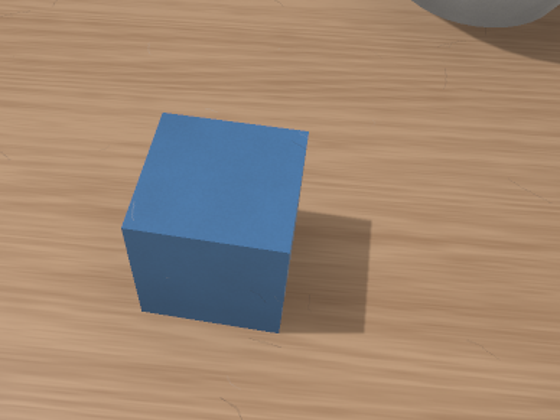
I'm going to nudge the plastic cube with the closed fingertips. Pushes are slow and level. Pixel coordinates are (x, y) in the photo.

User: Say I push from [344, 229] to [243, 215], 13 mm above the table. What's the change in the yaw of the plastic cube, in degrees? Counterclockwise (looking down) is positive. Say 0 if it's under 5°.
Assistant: 33
